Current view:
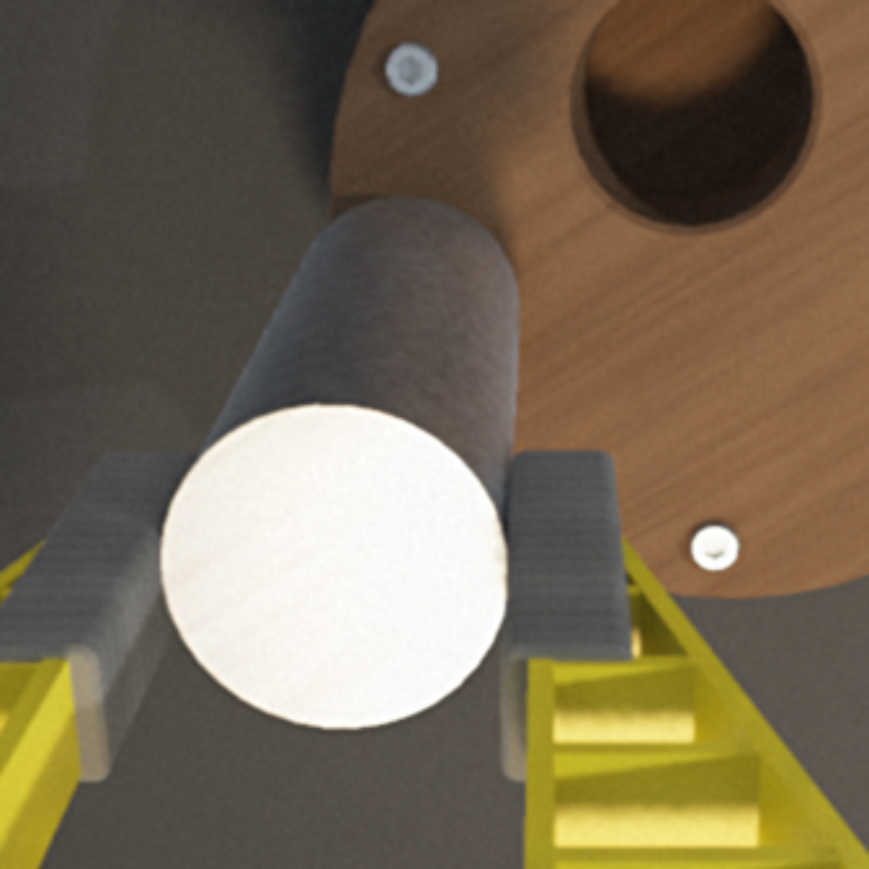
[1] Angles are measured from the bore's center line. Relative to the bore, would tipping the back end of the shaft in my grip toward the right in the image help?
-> No
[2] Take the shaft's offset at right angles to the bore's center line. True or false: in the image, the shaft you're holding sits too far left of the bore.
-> True
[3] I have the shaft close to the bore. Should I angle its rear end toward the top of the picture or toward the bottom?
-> Top
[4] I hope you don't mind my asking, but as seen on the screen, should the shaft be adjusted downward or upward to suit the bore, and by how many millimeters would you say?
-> Upward, 24.9 mm
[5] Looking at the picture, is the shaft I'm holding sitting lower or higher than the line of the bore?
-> lower
